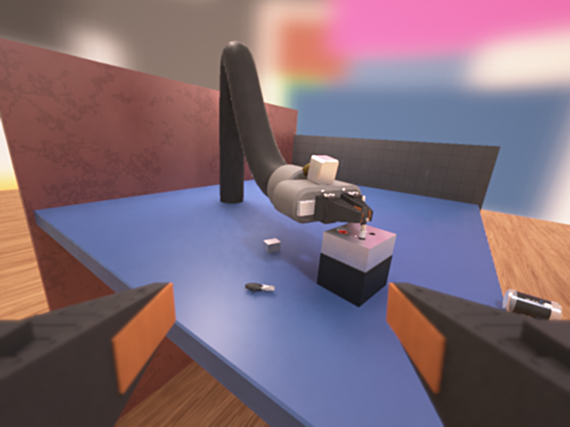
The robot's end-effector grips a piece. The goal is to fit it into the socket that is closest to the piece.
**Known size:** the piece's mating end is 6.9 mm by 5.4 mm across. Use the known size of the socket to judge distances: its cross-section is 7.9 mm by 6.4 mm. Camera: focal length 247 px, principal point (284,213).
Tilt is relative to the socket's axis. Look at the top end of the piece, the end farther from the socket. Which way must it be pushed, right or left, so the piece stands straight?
Right

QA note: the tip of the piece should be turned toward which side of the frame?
Left
